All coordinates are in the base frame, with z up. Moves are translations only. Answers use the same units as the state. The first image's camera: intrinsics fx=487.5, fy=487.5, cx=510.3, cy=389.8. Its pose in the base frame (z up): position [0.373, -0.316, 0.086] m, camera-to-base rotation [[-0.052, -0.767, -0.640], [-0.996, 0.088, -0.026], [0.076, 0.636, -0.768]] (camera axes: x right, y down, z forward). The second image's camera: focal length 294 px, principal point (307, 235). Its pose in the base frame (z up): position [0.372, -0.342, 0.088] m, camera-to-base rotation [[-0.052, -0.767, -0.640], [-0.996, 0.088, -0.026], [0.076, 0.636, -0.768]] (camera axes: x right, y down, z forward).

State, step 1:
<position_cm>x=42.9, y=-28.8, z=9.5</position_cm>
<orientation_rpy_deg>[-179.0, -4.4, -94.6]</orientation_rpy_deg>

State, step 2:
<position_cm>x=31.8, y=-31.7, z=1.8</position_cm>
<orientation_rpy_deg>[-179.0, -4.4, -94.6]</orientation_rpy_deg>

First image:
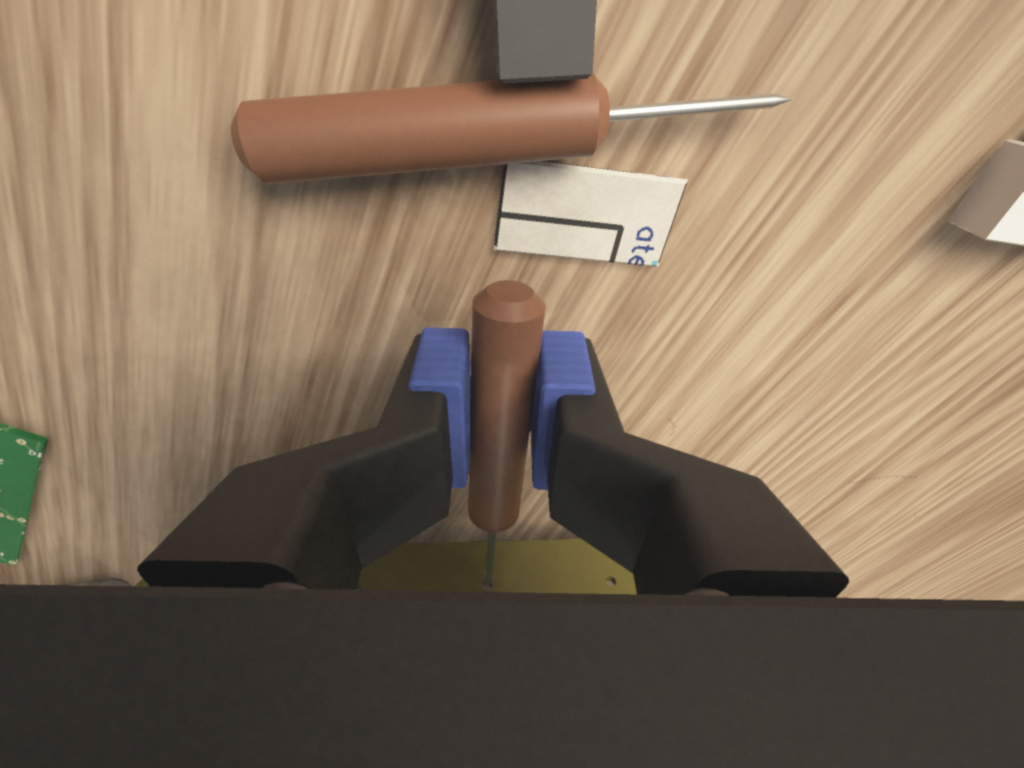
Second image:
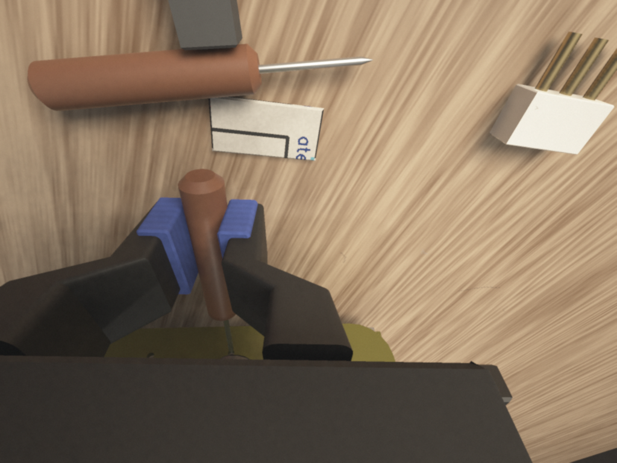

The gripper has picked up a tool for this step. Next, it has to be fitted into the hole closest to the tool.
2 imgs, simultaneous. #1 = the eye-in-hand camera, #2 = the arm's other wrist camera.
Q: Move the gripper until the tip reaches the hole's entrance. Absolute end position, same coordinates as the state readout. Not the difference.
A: x=31.8, y=-31.7, z=1.8
